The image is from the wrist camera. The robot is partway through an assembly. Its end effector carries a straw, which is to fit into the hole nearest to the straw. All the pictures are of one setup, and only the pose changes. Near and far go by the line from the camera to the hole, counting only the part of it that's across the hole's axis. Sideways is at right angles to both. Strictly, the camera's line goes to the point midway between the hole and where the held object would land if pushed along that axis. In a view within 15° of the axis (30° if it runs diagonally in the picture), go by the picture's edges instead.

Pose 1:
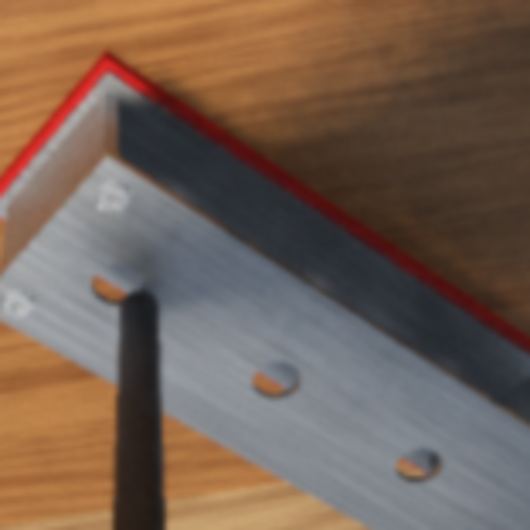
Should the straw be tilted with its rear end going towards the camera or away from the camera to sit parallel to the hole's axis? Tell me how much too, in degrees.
away, 10 degrees

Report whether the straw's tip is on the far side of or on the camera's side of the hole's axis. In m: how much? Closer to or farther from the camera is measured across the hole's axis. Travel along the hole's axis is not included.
far side, 0.0027 m

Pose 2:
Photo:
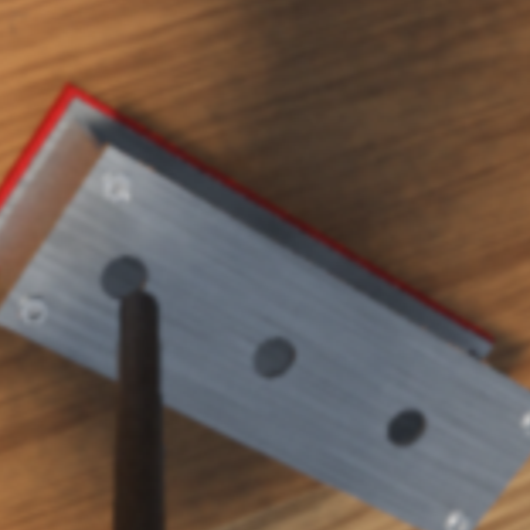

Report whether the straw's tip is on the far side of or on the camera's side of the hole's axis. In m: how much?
camera's side, 0.0017 m

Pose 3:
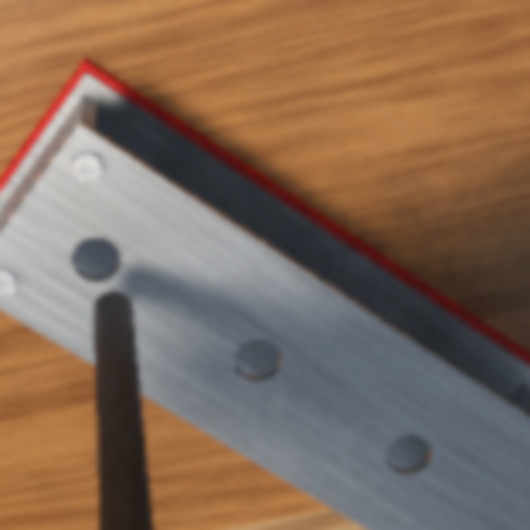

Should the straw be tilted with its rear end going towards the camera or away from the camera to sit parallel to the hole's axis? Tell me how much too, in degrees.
0 degrees

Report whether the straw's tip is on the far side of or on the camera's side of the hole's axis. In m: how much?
far side, 0.0027 m

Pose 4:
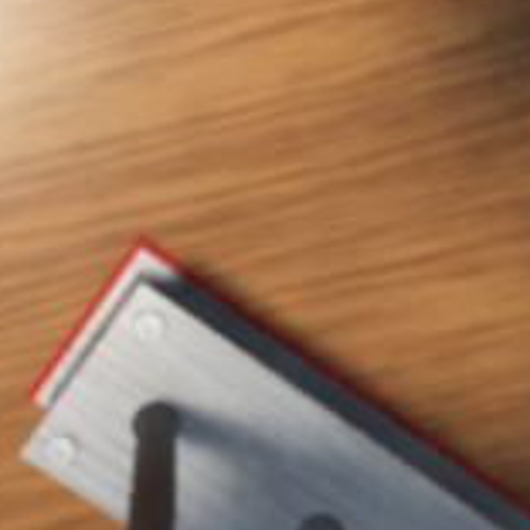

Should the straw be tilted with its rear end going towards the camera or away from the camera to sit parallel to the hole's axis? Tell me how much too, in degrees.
away, 1 degree

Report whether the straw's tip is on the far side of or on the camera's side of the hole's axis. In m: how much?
camera's side, 0.0021 m

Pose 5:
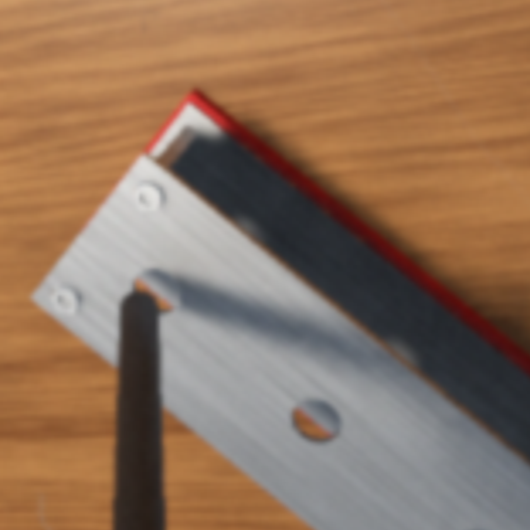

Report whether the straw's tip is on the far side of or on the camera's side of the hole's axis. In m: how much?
camera's side, 0.0016 m
